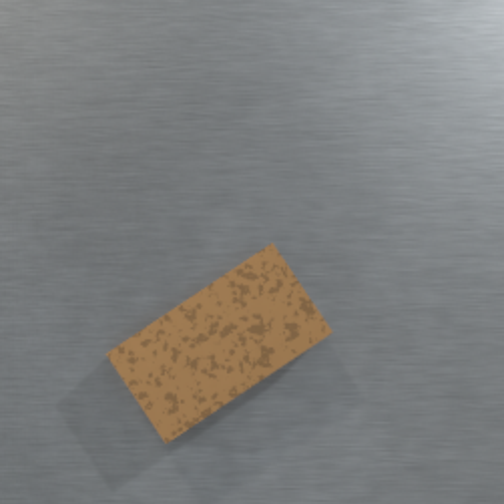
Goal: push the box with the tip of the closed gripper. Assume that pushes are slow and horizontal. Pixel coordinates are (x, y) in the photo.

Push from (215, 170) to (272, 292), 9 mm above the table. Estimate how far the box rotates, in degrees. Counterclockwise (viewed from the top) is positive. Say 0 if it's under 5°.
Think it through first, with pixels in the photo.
In the photo, it goes mostly down.
The center of mass is at (217, 344).
The push's line passes right of the center of mass.
Pushing down, right of the center of mass, turns it clockwise.
Answer: -20
